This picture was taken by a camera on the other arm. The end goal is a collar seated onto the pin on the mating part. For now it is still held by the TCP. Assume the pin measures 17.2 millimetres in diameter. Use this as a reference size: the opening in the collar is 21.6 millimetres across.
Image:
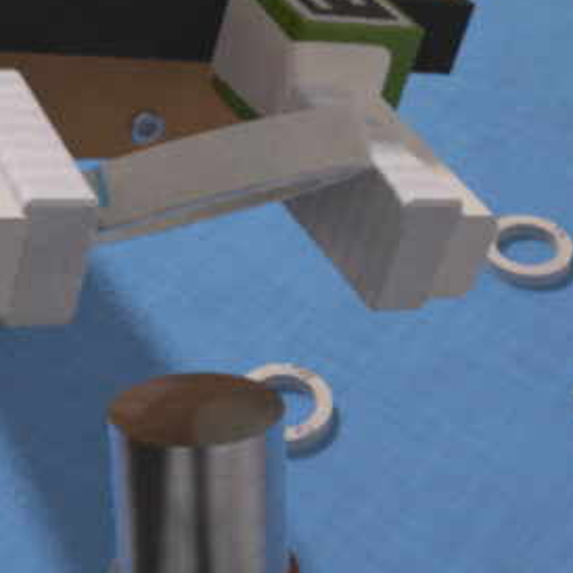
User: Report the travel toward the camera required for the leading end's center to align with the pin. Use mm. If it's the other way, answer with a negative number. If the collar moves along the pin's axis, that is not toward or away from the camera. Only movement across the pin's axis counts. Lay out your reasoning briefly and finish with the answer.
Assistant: Leading end at (214, 210), pin at (196, 407)
Gap along the axis ≈ 20.2 mm
Pushed straight on, it lands at (222, 412)
Its miss has a component of 5.7 px toward the camera
Scale that way ≈ 4.44 px/mm
Offset = 5.7 / 4.44 = 1.3 mm
Answer: -1.3
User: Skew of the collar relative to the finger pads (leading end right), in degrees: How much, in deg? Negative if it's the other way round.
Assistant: 11
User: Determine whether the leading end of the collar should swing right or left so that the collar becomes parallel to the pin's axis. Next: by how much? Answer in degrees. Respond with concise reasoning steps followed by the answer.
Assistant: Leading end at (214, 210)
10 mm back along its center line: (186, 106)
If it were straight, that would be at (210, 104)
The difference has a component of 23.6 px left
At about 10.87 px/mm, that's 23.6 / 10.87 = 2.2 mm
Its back end leans asin(2.2 / 10) = 13° that way, so its leading end points right
Answer: left, 13°
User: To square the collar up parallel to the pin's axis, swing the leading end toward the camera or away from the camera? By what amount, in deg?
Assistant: away, 20°
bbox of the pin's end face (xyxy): [108, 372, 284, 447]
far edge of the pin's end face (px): (195, 372)
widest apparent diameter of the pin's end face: 177 px
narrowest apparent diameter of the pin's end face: 75 px
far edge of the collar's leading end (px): (224, 216)
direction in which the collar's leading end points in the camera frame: [0.25, 0.96, -0.12]
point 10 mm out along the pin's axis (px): (191, 310)
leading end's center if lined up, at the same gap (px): (187, 207)
